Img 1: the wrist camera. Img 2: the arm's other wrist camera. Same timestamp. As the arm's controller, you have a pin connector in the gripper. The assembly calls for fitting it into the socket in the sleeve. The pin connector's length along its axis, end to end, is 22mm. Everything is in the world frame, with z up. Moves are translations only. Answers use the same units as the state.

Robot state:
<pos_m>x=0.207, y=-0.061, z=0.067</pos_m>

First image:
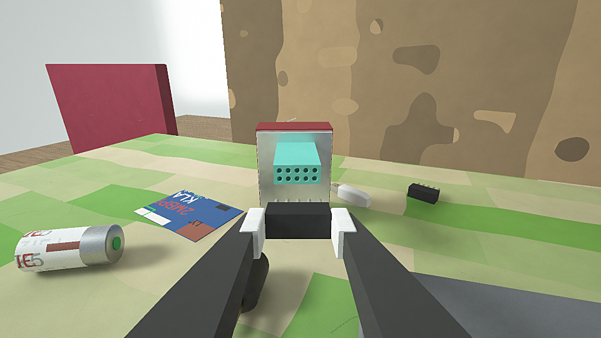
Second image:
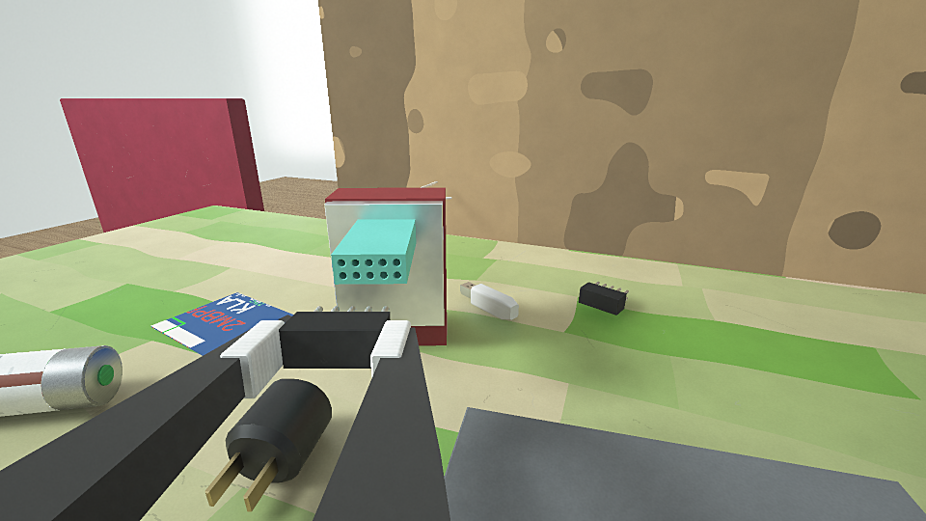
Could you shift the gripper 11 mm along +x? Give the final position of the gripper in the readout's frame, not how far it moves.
x=0.218, y=-0.061, z=0.067
